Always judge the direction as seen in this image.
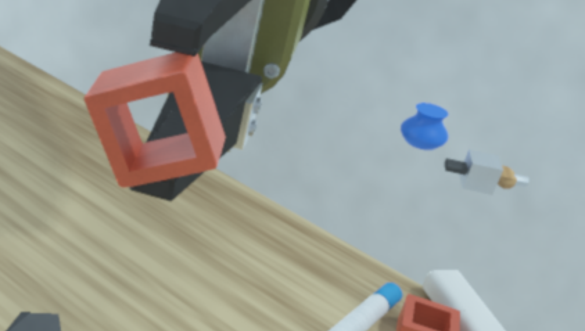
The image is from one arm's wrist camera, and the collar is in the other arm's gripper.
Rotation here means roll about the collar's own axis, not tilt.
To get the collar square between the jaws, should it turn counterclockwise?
no

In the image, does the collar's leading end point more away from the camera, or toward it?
toward
